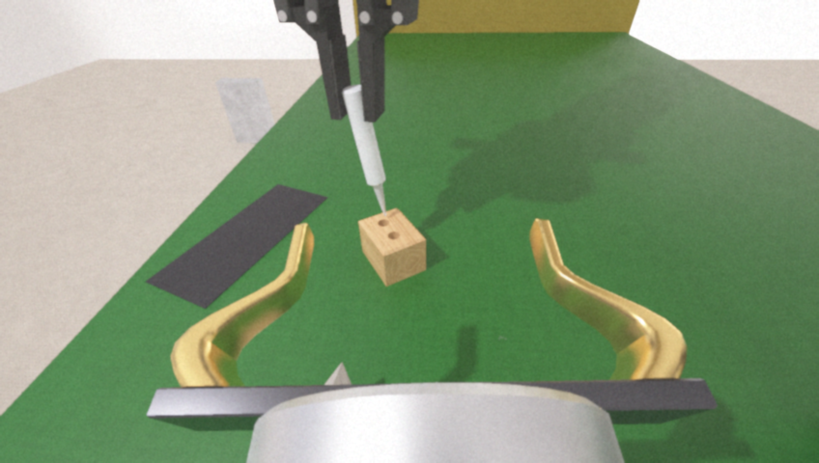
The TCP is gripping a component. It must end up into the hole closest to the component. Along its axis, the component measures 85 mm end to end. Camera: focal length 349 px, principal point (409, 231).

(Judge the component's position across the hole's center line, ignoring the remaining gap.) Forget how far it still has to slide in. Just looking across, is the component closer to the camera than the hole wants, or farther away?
farther away

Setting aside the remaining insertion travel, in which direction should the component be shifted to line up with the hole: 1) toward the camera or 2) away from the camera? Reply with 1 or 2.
1

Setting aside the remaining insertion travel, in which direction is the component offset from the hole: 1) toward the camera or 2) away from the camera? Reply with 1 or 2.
2

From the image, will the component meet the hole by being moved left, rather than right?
Yes

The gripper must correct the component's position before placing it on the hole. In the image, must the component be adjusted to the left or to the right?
To the left

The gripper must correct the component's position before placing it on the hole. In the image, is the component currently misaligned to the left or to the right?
To the right

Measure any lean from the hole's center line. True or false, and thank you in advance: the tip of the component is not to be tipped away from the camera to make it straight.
False

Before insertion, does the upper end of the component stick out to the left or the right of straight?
left
